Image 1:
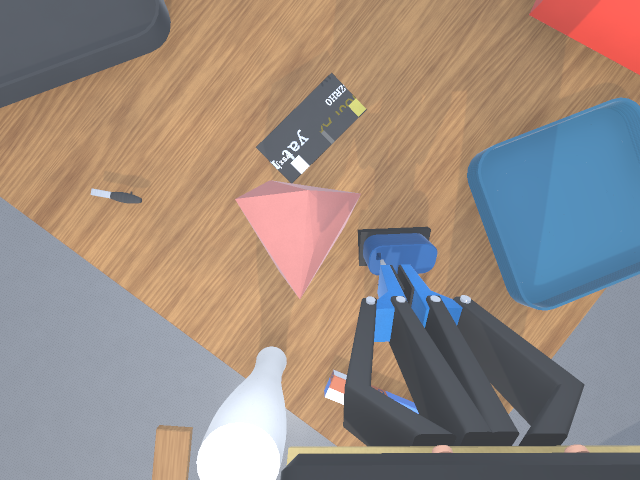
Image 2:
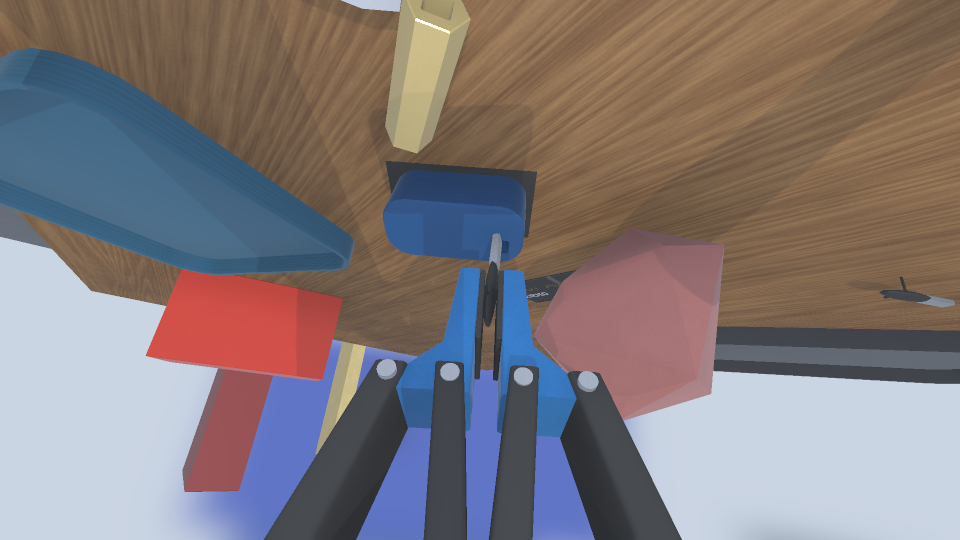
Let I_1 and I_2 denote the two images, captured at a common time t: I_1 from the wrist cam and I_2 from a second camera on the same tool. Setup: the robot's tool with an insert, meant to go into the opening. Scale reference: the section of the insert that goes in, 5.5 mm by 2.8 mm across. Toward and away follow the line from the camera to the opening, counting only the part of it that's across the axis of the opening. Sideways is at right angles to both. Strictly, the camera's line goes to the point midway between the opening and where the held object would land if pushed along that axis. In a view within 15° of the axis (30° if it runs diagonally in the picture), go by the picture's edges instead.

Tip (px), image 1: (381, 262)
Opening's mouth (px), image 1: (378, 256)
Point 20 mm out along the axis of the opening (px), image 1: (386, 270)
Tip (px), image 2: (497, 238)
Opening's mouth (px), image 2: (503, 247)
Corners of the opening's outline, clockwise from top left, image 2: (499, 240), (509, 241), (507, 253), (498, 252)
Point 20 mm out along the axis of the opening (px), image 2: (500, 285)
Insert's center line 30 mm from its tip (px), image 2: (490, 299)
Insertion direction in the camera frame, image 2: [0.11, -0.70, 0.70]
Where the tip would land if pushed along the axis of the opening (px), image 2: (497, 237)
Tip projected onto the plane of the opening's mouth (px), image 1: (381, 261)
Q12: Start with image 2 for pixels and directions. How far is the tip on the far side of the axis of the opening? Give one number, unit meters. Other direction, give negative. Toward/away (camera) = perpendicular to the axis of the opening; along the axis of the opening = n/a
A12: -0.0048
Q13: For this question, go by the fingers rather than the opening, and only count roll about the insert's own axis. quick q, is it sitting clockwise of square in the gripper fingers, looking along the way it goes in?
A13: no
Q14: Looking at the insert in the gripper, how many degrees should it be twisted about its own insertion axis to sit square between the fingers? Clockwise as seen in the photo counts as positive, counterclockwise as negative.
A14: 14°
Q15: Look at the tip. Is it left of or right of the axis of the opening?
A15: Left
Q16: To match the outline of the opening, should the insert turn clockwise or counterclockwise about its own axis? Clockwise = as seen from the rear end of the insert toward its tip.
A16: Clockwise
